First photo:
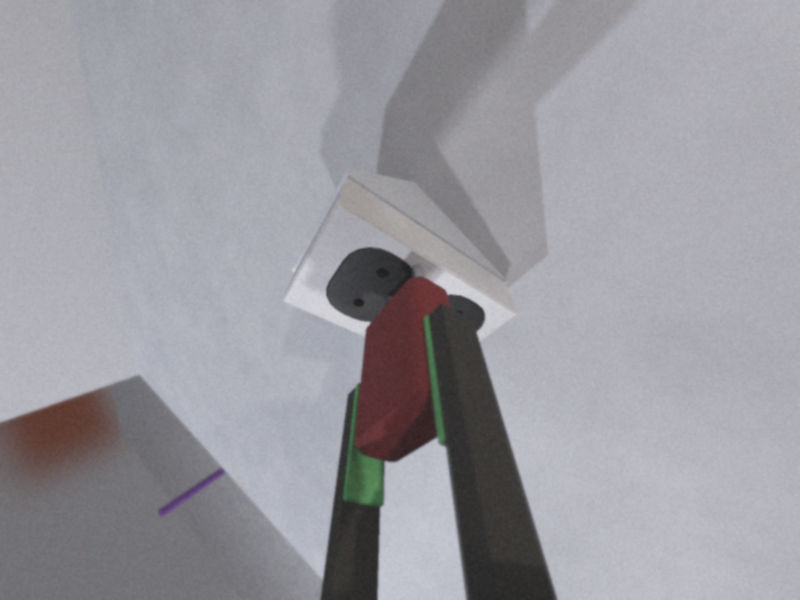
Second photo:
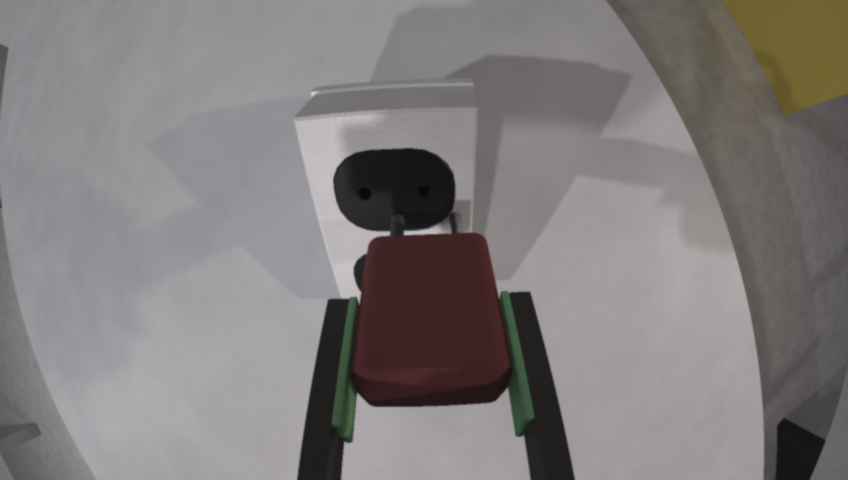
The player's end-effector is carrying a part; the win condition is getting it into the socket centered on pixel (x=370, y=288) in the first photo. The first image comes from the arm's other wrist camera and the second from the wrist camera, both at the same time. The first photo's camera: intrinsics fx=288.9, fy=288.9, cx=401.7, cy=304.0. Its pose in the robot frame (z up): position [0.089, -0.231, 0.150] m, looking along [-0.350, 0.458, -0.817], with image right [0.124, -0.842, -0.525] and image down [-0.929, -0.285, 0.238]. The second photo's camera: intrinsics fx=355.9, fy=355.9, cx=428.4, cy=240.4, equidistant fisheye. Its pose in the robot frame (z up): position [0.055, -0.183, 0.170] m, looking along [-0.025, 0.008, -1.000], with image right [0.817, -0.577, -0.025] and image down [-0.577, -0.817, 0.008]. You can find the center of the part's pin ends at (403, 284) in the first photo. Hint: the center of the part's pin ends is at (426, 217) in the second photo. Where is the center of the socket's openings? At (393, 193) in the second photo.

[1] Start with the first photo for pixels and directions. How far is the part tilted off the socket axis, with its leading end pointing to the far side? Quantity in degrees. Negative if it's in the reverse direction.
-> 1
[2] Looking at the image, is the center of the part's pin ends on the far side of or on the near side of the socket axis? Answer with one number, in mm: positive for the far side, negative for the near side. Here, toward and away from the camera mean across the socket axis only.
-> -3.8
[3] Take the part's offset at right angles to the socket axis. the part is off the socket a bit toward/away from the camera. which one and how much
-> toward, 3.8 mm
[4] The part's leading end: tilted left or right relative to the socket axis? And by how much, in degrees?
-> 1° left
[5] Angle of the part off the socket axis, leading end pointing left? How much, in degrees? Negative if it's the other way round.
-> 1
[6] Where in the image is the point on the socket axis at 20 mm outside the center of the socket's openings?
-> (365, 323)
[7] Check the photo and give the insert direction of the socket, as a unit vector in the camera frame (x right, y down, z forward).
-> [-0.01, -0.67, 0.74]
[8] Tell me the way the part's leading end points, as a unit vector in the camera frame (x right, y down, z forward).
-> [-0.02, -0.65, 0.76]
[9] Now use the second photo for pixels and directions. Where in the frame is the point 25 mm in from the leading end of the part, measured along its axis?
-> (428, 271)
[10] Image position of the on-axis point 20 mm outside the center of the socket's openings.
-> (387, 233)
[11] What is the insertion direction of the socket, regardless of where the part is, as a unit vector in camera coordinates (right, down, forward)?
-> [0.01, -0.65, 0.76]
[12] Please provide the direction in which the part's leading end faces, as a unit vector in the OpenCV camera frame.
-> [-0.02, -0.65, 0.76]
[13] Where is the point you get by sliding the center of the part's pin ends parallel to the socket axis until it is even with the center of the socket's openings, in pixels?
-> (426, 216)
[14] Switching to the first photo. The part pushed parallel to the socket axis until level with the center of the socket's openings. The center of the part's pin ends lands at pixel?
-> (403, 283)
